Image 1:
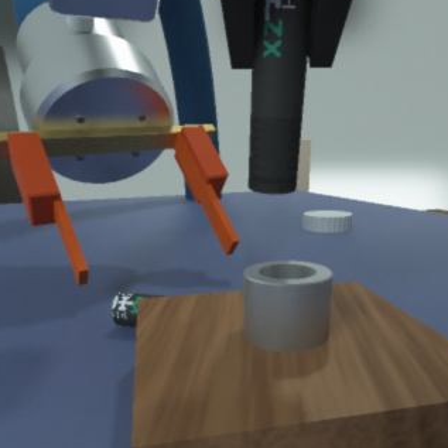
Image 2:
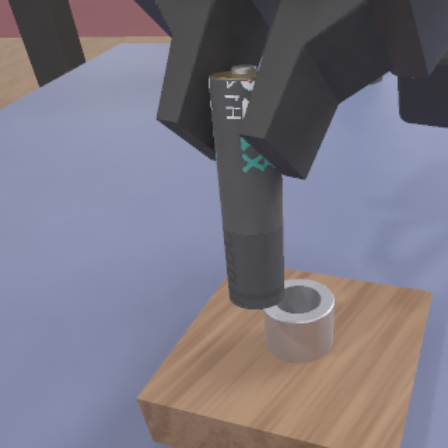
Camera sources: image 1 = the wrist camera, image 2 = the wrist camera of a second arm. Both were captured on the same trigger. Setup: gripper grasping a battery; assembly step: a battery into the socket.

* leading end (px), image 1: (272, 189)
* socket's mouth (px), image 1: (287, 271)
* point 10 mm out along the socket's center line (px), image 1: (288, 232)
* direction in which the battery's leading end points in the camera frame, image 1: [-0.03, 0.88, 0.48]
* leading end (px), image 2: (257, 296)
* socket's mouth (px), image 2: (298, 299)
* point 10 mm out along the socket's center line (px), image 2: (297, 272)
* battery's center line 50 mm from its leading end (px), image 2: (244, 74)
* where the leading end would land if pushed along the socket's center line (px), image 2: (262, 348)
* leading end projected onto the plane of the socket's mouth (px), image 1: (271, 250)
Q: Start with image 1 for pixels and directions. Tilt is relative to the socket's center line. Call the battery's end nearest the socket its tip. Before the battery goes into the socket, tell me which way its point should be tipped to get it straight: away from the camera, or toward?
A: Toward
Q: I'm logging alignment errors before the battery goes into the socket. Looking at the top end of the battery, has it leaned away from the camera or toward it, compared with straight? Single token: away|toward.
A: toward
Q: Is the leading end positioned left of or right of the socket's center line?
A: left
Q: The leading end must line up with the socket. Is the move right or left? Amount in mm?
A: right, 5 mm
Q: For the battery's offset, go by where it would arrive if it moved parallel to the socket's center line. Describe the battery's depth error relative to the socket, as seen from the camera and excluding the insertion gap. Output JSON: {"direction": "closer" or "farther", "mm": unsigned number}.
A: {"direction": "farther", "mm": 24}
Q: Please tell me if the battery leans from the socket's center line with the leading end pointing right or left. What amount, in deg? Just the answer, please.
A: left, 3.0 degrees
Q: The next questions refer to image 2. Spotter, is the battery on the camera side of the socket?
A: Yes
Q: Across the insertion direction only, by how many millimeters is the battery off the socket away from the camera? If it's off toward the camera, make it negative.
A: -22 mm
